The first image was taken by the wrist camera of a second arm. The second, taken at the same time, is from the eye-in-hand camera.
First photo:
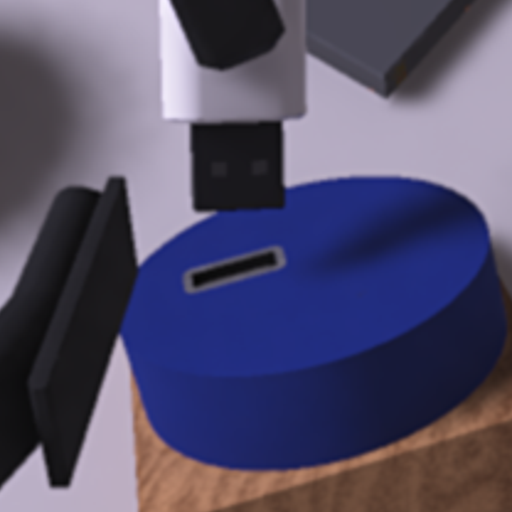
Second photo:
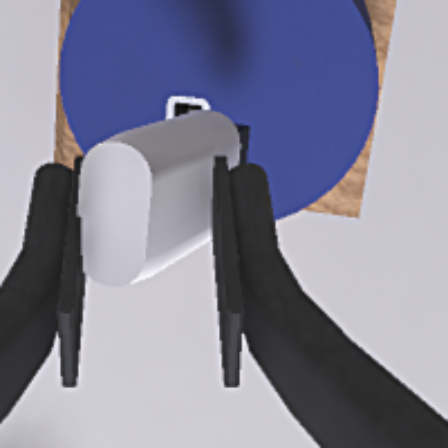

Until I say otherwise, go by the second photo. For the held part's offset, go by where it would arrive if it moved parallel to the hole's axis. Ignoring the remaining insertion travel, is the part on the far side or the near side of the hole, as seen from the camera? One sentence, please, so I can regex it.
It is on the near side.
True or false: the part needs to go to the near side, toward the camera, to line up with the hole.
False
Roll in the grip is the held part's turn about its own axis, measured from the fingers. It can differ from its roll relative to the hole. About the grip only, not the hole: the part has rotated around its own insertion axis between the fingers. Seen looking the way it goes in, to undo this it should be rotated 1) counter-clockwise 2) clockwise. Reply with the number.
1
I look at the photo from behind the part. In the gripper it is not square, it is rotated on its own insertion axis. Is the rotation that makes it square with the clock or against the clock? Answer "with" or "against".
against
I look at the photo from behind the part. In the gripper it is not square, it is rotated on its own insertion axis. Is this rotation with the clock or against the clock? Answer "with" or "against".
with
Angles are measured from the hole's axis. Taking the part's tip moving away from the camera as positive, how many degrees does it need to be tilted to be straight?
-12°
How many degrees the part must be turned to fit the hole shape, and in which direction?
3° clockwise
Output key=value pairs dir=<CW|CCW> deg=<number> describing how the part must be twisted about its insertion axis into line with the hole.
dir=CW deg=3
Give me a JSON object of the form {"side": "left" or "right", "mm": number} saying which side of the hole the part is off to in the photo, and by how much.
{"side": "right", "mm": 9}
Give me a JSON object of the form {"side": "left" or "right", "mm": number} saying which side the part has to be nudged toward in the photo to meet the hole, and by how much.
{"side": "left", "mm": 9}
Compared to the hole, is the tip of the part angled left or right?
Right.
